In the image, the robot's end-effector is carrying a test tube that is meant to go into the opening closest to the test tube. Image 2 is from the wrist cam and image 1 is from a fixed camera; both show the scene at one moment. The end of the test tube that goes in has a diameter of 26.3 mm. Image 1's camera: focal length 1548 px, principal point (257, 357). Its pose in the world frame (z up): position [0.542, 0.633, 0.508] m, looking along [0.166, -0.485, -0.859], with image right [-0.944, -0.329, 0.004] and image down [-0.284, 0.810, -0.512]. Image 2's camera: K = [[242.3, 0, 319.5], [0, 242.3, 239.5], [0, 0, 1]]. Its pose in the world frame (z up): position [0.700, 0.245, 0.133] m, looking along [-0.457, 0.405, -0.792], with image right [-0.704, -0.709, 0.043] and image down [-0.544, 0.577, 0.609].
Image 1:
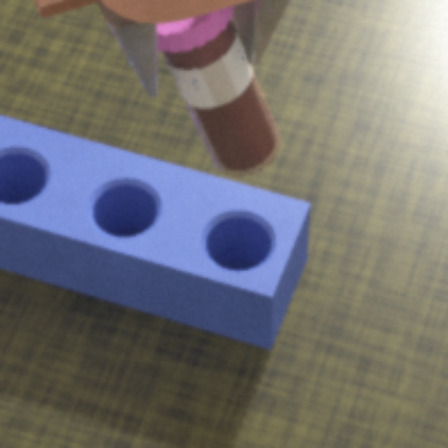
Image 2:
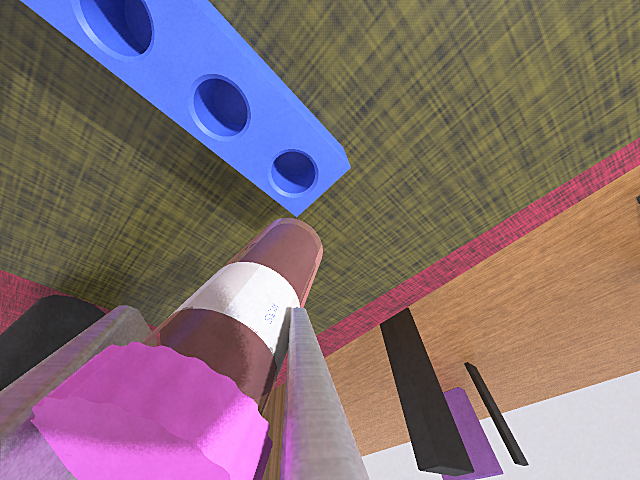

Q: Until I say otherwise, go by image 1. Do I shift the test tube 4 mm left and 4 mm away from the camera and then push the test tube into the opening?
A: No. Tilt the test tube's tail end 17° right and 7° toward the camera, pivoting on its tip. Then make that move, and guide it straight in.
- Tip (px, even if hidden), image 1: (247, 151)
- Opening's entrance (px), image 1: (238, 240)
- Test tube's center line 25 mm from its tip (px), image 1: (226, 103)
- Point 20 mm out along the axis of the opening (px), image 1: (238, 211)
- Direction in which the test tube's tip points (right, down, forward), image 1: [0.30, 0.58, 0.76]
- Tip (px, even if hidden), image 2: (291, 247)
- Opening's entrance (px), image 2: (293, 174)
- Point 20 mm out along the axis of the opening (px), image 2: (291, 189)
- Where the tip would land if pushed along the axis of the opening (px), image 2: (296, 183)
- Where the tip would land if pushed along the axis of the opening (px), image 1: (248, 248)
